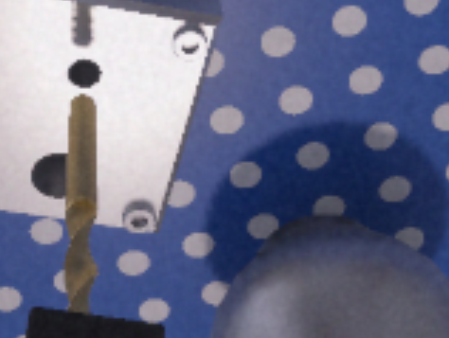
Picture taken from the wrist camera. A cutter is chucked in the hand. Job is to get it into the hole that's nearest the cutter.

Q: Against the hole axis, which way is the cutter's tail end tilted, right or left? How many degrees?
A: 1° right

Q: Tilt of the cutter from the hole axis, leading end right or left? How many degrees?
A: 1° left

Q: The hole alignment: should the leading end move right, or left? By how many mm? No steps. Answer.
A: 0.0 mm

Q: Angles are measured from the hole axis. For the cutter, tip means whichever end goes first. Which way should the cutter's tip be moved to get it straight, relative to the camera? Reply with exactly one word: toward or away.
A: toward

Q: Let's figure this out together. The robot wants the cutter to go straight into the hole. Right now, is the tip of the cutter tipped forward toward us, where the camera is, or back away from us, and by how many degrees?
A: Back away from us, 6 degrees.
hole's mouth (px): (84, 73)
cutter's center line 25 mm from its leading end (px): (81, 189)
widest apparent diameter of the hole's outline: 35 px
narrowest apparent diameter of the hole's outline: 29 px
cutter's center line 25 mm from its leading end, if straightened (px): (76, 202)
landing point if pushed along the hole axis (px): (84, 69)
